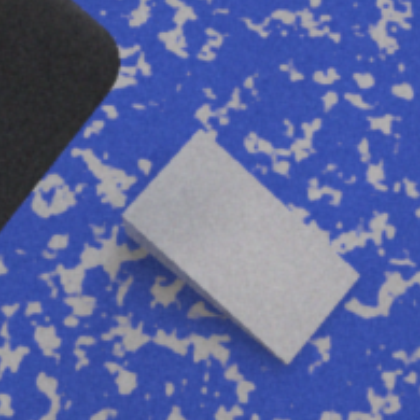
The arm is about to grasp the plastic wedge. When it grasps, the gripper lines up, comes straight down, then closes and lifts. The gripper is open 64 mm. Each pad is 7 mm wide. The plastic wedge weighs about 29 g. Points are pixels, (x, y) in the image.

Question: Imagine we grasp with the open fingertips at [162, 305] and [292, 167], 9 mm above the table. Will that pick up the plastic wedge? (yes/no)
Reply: yes
